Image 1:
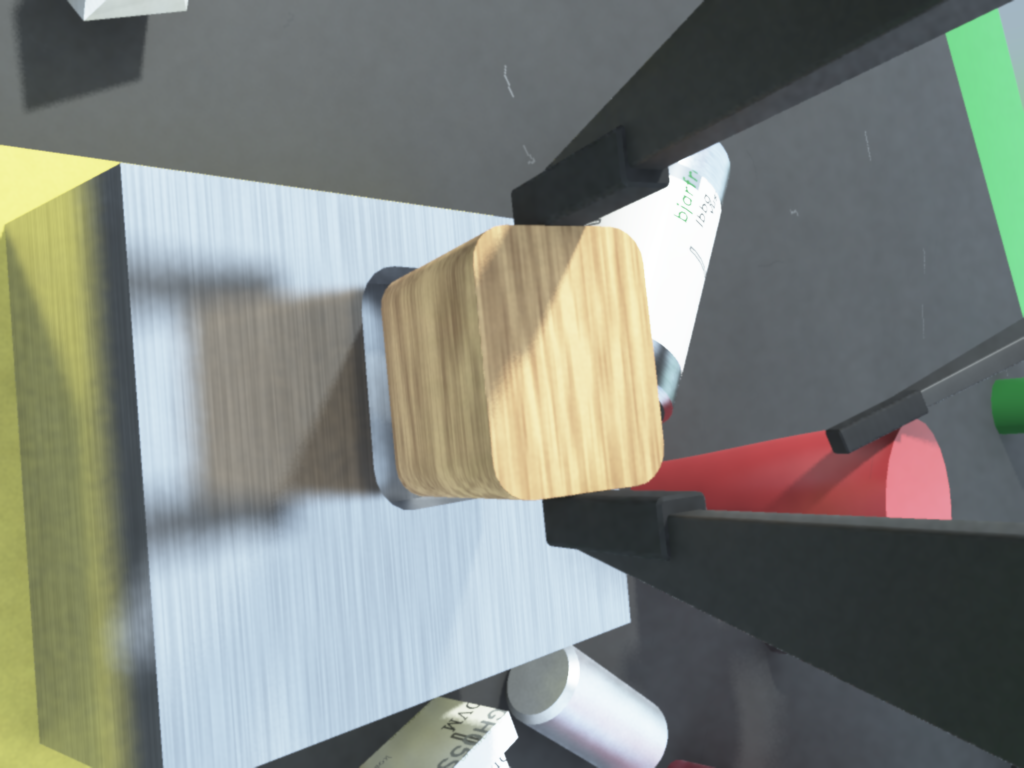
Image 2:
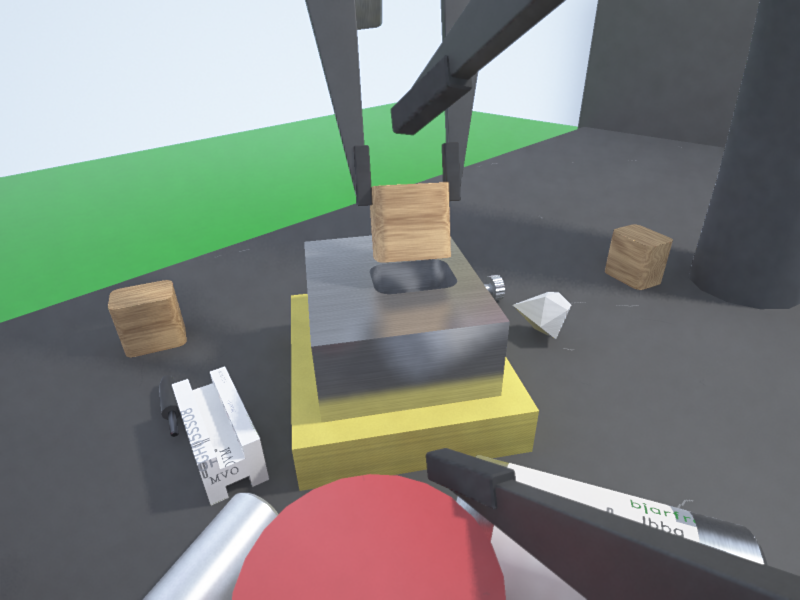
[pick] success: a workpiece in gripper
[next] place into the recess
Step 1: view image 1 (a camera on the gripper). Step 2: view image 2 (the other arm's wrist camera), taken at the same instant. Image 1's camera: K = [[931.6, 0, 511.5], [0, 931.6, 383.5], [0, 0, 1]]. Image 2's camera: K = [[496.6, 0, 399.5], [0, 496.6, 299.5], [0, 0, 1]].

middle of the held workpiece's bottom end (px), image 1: (464, 382)
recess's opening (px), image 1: (439, 385)
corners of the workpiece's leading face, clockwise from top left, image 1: (377, 277), (523, 275), (544, 481), (398, 500)
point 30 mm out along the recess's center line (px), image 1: (566, 371)
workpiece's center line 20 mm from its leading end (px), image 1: (517, 370)
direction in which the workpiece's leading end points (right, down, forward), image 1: [-0.46, 0.09, 0.88]
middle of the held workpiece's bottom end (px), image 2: (411, 257)
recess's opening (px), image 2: (412, 275)
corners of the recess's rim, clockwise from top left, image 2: (367, 265), (443, 257), (461, 286), (376, 296)
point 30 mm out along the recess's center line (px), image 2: (412, 222)
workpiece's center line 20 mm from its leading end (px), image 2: (409, 218)
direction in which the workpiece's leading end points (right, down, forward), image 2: [0.05, 0.98, 0.19]
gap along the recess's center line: 0.0092 m
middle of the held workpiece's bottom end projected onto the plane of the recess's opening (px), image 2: (411, 273)
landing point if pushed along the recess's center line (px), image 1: (428, 386)

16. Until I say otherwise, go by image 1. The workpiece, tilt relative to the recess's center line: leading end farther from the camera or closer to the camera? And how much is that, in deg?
19.8° farther

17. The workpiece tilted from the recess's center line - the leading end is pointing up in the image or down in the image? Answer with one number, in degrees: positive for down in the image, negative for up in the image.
2.6

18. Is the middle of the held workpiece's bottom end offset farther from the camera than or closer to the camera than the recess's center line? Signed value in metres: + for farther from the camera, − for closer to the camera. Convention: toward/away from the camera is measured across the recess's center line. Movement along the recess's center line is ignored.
-0.0029
